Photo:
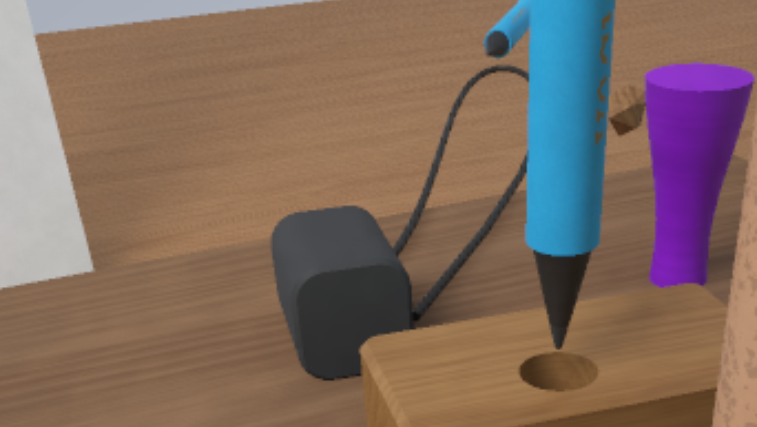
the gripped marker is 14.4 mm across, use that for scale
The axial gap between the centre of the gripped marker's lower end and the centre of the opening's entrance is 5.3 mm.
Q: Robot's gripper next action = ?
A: It's lined up and straight, so slide it straight in.
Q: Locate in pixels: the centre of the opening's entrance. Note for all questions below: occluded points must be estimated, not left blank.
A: (558, 371)
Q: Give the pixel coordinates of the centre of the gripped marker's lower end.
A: (558, 347)
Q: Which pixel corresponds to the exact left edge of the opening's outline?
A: (518, 370)
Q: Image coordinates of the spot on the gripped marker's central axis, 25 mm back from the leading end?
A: (563, 234)
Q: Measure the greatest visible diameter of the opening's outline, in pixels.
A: 80
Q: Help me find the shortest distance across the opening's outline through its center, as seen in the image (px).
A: 39
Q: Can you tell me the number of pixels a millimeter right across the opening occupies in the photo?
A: 4.7
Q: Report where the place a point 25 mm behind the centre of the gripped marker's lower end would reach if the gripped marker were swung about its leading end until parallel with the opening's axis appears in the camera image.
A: (562, 233)
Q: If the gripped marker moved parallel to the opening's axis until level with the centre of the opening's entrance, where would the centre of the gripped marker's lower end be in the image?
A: (557, 369)
